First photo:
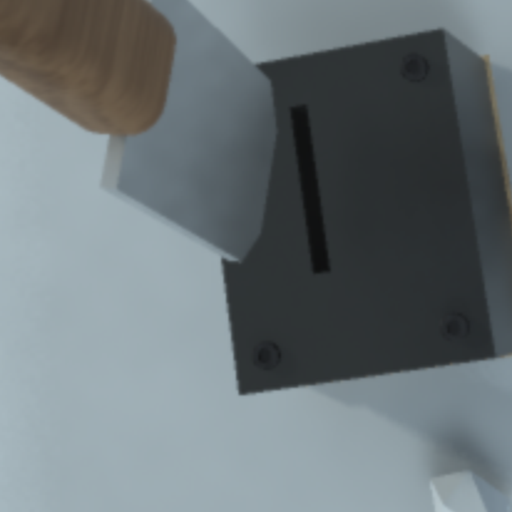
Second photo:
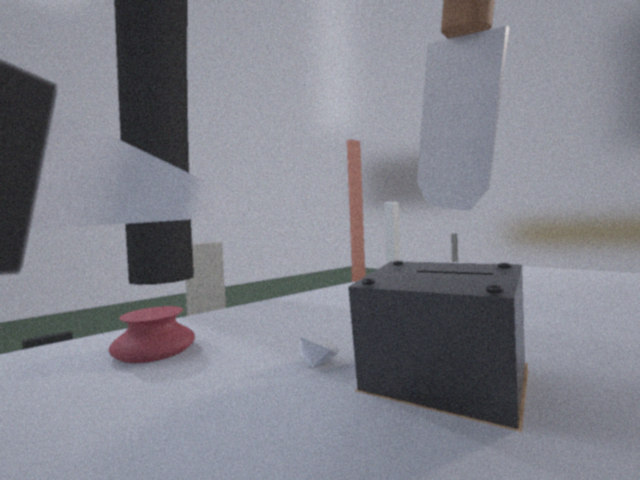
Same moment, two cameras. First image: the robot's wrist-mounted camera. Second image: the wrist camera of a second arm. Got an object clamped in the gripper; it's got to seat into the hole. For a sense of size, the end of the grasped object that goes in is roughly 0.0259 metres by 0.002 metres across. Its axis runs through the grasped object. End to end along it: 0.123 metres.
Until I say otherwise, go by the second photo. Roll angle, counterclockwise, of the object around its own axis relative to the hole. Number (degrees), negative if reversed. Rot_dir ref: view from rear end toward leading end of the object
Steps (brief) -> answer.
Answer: Across its leading end, its midline runs from [429, 205] to [469, 210]
Matched to the hole, that would run from [427, 206] to [471, 210]
So it's rolled about 15° clockwise
So: -15
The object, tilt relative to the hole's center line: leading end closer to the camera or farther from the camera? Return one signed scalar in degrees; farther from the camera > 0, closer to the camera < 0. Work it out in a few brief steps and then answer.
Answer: Leading end at [448, 207]
50 mm back along its center line: [463, 55]
If it were straight, that would be at [440, 61]
The difference has a component of 3.4 px closer to the camera
At about 0.96 px/mm, that's 3.4 / 0.96 = 3.5 mm
Its rear end leans asin(3.5 / 50) = 4° that way, so its leading end points farther from the camera
So: +4
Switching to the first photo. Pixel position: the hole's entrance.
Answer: [309, 188]
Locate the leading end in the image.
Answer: [265, 181]
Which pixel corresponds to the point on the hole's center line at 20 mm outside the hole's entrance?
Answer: [272, 181]
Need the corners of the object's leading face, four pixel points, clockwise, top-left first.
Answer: [270, 130], [276, 131], [260, 233], [253, 233]
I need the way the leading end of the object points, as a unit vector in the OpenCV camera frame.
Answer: [0.22, 0.31, 0.93]
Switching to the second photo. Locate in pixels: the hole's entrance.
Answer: [452, 272]
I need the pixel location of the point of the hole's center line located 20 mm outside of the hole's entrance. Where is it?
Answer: [450, 218]
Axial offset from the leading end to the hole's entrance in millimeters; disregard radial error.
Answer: 23.8 mm
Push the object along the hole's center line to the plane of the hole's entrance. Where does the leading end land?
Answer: [452, 272]
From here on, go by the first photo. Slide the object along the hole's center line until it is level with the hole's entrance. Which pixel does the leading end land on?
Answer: [310, 190]
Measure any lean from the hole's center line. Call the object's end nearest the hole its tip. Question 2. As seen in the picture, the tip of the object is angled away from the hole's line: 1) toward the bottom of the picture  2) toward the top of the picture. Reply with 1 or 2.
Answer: 1
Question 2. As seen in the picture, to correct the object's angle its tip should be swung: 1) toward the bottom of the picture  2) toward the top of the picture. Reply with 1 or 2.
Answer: 2
